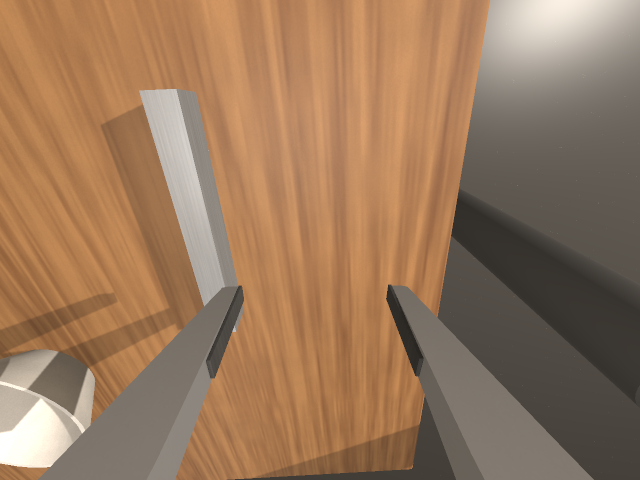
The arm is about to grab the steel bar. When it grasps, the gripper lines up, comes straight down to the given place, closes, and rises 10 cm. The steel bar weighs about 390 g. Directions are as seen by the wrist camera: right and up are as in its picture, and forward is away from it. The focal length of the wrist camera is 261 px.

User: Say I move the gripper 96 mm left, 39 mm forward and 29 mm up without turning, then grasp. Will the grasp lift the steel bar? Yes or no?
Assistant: No

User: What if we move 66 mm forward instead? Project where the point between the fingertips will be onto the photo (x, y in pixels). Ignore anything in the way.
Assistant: (317, 272)

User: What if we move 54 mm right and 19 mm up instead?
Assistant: (441, 248)

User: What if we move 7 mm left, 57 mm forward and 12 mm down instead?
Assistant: (306, 293)

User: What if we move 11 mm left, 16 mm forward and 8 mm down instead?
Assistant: (292, 302)
